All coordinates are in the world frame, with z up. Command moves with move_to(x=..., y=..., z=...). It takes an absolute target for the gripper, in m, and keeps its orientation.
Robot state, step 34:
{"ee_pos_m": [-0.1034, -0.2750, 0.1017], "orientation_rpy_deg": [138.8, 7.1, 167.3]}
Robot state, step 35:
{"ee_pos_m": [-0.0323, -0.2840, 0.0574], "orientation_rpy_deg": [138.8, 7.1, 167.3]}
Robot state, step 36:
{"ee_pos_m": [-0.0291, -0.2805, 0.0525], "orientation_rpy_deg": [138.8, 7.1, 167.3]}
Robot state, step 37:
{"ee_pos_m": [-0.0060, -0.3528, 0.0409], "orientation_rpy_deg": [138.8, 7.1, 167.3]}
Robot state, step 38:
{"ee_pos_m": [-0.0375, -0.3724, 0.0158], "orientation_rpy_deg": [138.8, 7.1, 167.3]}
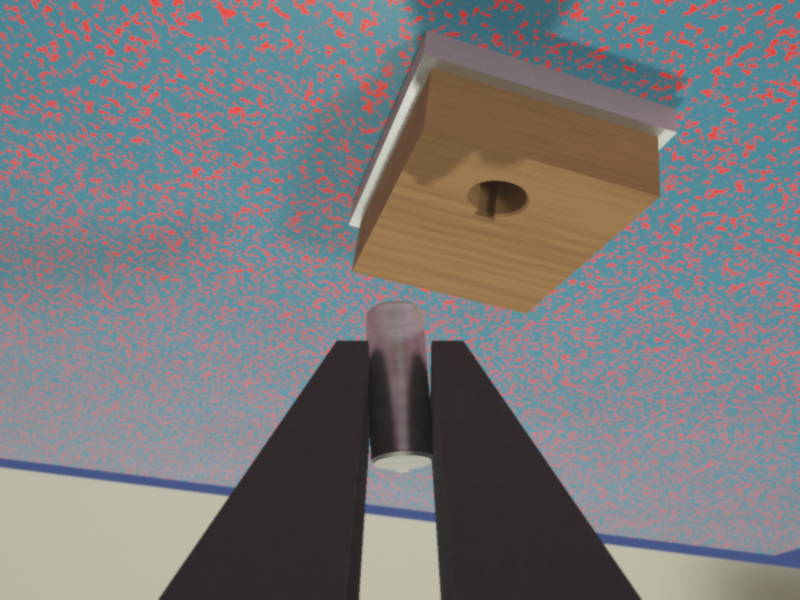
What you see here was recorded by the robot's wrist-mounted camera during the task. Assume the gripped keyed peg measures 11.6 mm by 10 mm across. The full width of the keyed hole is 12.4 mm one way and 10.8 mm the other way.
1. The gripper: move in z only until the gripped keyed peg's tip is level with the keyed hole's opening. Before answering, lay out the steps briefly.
Now at [-0.0375, -0.3724, 0.0158]
Move by [0.0000, 0.0000, -0.0233]
x: -0.0375 + 0.0000 = -0.0375
y: -0.3724 + 0.0000 = -0.3724
z: 0.0158 - 0.0233 = -0.0075
=> move_to(x=-0.0375, y=-0.3724, z=-0.0075)
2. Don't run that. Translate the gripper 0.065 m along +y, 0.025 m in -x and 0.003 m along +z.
move_to(x=-0.0625, y=-0.3074, z=0.0188)
